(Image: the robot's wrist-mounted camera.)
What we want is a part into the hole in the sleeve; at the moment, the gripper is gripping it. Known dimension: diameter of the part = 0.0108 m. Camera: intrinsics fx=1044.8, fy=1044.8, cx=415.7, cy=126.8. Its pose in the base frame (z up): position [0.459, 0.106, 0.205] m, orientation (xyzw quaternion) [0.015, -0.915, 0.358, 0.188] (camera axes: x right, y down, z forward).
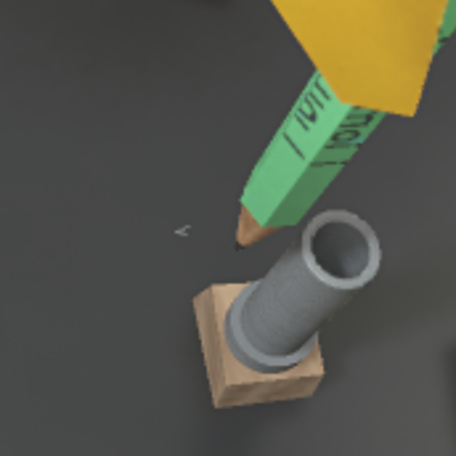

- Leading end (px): (237, 248)
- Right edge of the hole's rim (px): (371, 253)
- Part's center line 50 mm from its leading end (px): (325, 126)
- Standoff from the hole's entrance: 0 mm
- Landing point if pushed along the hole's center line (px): (237, 248)
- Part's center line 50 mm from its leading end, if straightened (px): (338, 106)

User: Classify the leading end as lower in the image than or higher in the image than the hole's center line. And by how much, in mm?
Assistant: Lower, 4 mm

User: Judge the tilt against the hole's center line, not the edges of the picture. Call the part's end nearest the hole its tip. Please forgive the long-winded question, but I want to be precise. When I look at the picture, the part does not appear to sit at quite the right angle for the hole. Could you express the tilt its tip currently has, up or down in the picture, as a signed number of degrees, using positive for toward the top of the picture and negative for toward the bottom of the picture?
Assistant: +4.1°

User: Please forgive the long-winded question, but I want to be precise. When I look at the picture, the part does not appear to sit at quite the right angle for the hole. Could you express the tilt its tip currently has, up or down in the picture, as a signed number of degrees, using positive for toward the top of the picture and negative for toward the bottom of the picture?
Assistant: +4.1°

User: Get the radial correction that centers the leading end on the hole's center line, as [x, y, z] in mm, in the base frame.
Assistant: [-19.5, -3.2, -0.2]

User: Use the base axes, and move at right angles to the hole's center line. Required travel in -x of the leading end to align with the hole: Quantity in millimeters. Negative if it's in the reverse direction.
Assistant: 20

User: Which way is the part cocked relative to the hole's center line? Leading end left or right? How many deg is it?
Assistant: Right, 2.0°

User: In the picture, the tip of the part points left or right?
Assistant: right

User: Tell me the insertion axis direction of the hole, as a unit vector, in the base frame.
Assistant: [0.04, -0.20, -0.98]

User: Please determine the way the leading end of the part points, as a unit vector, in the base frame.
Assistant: [0.01, -0.27, -0.96]

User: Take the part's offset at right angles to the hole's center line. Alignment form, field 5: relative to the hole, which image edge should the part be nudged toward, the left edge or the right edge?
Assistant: Right edge

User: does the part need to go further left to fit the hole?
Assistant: no
